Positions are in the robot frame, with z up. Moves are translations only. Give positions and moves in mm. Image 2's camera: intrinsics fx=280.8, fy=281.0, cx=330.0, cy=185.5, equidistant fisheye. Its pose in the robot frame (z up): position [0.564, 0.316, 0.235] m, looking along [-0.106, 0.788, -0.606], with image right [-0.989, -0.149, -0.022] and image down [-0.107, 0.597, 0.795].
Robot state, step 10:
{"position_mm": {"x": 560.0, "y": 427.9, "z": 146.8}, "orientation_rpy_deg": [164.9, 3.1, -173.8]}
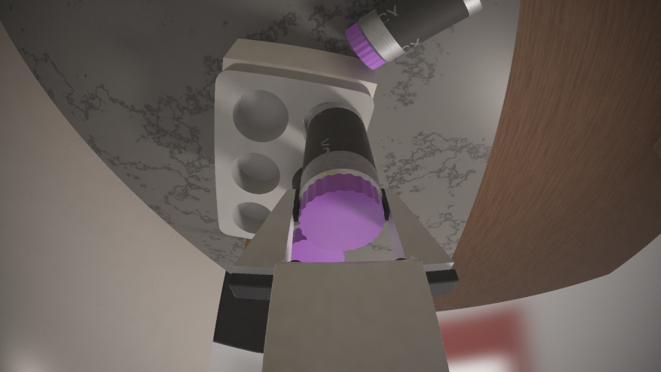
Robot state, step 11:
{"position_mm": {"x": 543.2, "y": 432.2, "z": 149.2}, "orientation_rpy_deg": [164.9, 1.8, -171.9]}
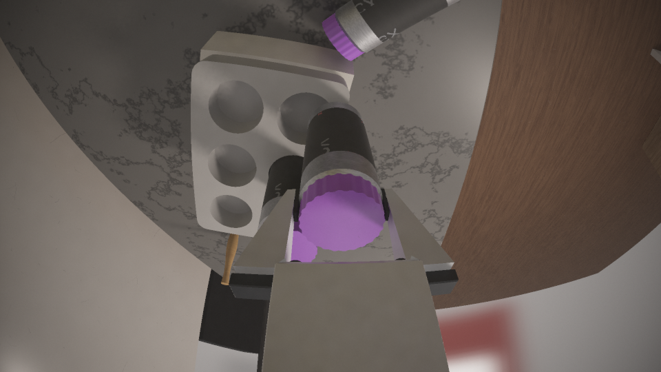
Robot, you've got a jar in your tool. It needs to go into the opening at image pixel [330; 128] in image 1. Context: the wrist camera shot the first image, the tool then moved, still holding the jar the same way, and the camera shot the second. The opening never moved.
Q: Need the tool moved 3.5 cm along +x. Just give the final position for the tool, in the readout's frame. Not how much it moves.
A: {"x": 578.2, "y": 432.2, "z": 149.2}
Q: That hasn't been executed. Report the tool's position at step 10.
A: {"x": 560.0, "y": 427.9, "z": 146.8}
